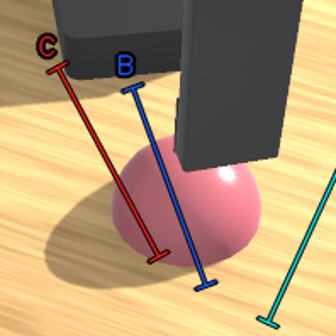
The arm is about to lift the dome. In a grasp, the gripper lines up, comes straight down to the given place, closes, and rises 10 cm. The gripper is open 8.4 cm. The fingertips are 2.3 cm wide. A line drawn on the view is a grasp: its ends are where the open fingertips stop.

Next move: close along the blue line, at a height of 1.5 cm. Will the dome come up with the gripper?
No
